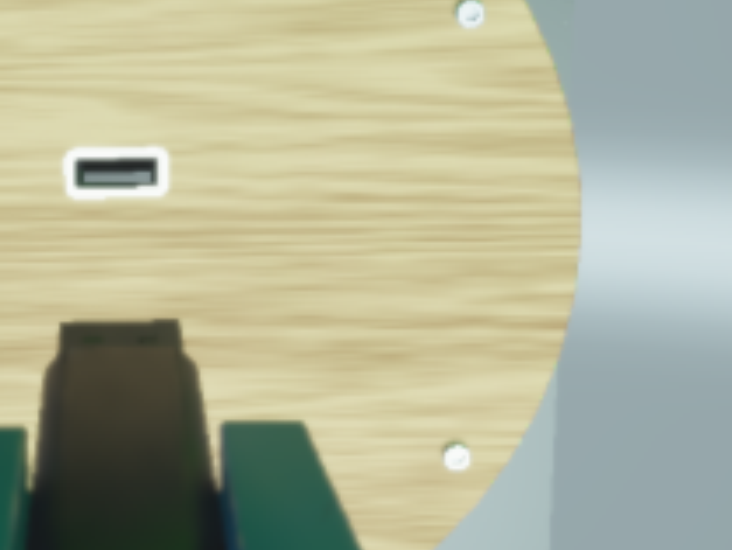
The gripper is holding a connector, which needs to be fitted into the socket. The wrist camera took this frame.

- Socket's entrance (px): (116, 172)
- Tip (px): (120, 341)
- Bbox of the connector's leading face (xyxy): [59, 318, 180, 363]
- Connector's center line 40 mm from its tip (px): (125, 529)
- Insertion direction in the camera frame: [0.00, -0.22, 0.97]
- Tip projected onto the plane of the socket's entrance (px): (116, 172)
